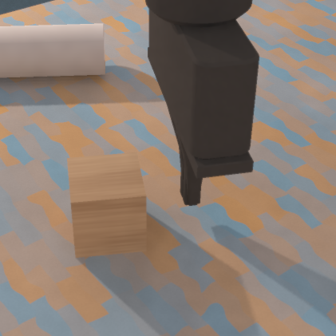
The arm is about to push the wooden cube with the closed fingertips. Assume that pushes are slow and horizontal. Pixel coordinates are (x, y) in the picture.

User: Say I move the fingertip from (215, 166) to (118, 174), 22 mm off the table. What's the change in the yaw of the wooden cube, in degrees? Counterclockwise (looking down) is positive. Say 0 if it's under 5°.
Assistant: 20
